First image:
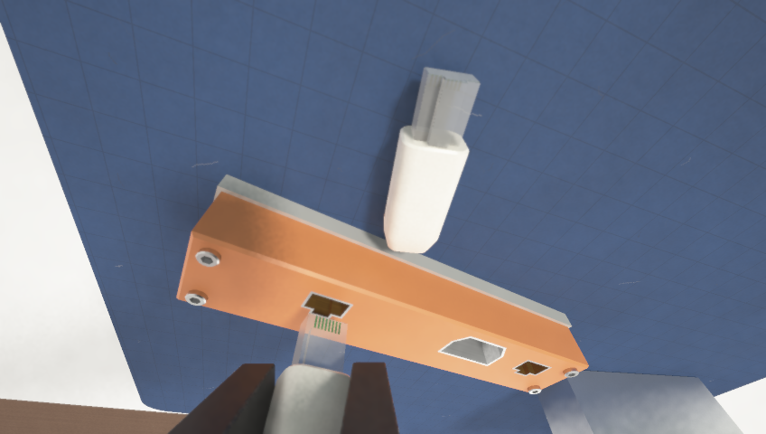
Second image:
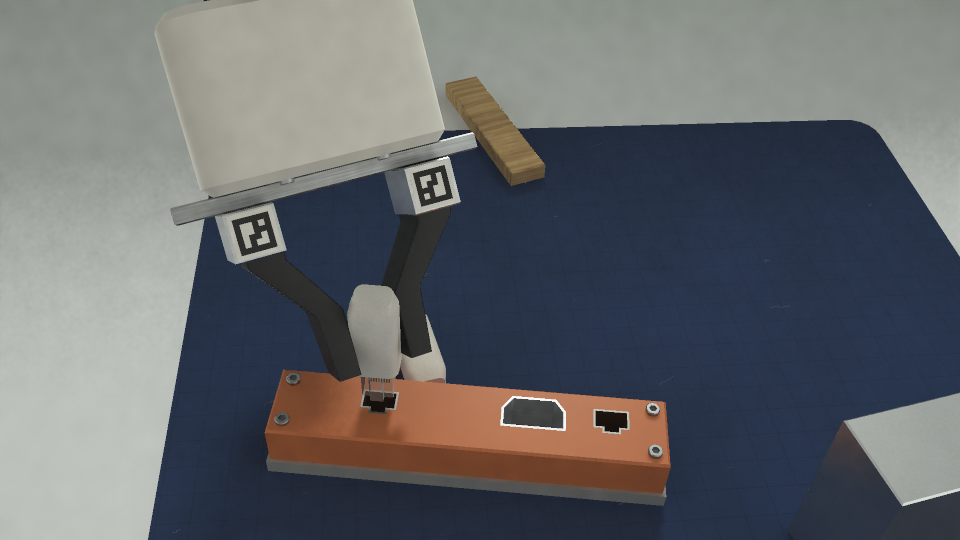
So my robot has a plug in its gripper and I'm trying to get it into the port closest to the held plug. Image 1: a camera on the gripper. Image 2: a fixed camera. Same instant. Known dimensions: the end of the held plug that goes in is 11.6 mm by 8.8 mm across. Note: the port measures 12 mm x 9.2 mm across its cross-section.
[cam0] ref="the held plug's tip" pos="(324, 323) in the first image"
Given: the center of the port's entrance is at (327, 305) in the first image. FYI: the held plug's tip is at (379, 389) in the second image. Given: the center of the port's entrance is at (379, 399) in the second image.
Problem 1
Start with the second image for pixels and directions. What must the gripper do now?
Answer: It's lined up and straight, so push it straight in.
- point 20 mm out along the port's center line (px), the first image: (316, 375)
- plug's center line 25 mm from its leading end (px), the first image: (307, 427)
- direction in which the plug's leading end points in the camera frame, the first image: [-0.02, -0.62, 0.78]
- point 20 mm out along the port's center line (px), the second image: (377, 366)
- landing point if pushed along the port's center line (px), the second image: (379, 399)
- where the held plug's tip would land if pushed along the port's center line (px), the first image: (327, 305)
